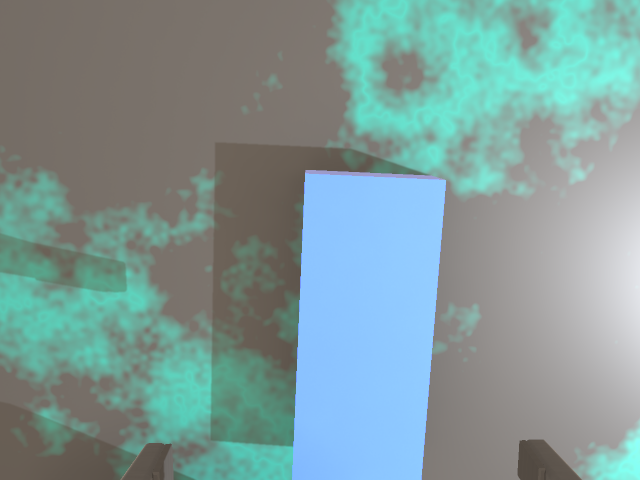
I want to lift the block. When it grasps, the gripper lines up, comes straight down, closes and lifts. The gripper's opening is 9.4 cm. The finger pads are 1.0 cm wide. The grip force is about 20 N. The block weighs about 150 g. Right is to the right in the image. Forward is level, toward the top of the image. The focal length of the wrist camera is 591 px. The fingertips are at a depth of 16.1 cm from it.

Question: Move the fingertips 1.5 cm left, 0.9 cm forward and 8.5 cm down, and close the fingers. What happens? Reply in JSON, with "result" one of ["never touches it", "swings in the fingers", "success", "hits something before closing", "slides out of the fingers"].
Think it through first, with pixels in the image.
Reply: Open fingertips: [183, 328] and [412, 327]
Their height above the table: 1.1 cm
Way in: a finger hits the block at [423, 327].
Answer: {"result": "hits something before closing"}
